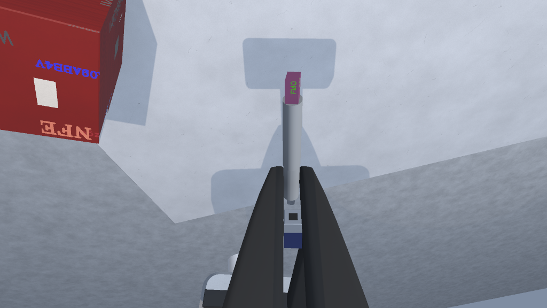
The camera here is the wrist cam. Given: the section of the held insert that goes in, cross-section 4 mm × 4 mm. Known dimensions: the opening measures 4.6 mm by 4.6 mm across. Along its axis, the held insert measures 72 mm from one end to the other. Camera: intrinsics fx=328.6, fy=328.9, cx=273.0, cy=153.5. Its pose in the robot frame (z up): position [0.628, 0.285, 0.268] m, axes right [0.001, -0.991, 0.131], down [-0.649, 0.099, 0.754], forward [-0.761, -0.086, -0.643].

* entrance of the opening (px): (293,216)
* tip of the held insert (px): (291,203)
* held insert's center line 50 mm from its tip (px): (292,123)
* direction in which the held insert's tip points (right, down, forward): [0.02, 0.80, 0.60]
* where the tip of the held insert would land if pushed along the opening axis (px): (290,215)
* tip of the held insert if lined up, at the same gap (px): (293,203)

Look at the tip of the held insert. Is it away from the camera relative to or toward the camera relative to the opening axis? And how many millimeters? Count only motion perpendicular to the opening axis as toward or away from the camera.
away, 0.6 mm

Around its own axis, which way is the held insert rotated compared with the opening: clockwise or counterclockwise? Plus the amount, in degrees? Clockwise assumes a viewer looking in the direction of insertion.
Unclear from this view: somewhere between 14° clockwise and 26° counterclockwise. A closer look or another angle would help.

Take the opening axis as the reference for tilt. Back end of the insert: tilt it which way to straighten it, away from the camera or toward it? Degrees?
Toward the camera, 5°

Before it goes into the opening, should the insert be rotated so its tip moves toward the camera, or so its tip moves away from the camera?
It should be rotated so its tip moves away from the camera.

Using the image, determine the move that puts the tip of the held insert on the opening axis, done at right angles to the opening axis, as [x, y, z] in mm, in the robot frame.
[0.1, -1.1, 0.8]

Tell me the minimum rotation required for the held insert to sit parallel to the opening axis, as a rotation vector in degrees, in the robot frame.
[0, -5, 1]

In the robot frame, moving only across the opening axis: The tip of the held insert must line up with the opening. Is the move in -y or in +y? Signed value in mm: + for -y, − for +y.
1.1

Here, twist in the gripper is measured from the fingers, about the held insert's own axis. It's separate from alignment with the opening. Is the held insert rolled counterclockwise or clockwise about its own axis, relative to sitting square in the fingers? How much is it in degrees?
Hard to tell from this view: probably between 28° clockwise and 12° counterclockwise. I'd look again from closer, or from another side.

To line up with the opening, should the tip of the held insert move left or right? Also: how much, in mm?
right, 1.2 mm
